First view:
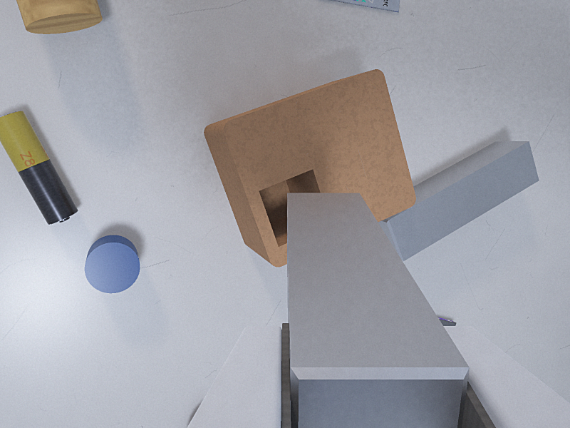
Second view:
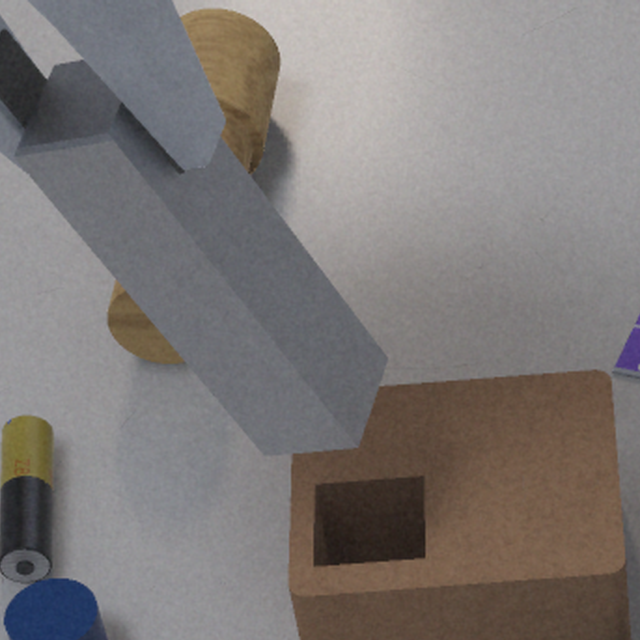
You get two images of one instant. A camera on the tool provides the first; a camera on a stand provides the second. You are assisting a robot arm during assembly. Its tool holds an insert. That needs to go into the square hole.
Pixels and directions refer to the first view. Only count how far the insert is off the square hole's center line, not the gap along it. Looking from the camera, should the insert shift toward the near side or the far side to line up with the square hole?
Far side
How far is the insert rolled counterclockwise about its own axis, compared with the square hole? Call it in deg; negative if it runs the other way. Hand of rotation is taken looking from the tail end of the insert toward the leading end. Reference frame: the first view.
-18.0
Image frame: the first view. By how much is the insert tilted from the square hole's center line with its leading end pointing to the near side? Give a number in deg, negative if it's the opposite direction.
-15.8
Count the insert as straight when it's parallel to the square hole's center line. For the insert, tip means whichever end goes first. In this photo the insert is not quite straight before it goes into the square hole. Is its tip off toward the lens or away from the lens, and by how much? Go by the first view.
Away from the lens, 15.8°
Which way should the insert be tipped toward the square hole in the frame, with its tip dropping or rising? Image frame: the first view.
dropping
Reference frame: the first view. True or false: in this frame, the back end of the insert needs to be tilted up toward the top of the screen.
True
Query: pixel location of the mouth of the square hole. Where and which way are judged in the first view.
(295, 207)
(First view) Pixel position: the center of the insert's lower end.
(322, 226)
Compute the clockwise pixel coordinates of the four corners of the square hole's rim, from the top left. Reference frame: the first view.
(258, 190), (312, 169), (330, 223), (278, 246)
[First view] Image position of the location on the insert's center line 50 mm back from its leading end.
(336, 283)
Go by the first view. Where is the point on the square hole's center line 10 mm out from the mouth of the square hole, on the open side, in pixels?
(304, 210)
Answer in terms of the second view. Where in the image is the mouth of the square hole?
(369, 520)
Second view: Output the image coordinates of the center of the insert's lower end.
(329, 410)
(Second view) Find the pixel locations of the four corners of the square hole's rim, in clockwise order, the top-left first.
(314, 484), (424, 475), (425, 558), (313, 566)
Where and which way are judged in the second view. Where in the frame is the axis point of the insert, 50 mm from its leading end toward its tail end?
(221, 275)
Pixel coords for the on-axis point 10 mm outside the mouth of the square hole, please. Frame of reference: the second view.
(364, 493)
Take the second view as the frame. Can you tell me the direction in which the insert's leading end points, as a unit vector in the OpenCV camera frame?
[0.43, 0.57, 0.70]
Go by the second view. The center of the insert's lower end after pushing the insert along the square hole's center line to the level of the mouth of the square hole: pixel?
(349, 522)
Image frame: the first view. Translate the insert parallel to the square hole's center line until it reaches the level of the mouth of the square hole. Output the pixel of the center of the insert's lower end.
(285, 211)
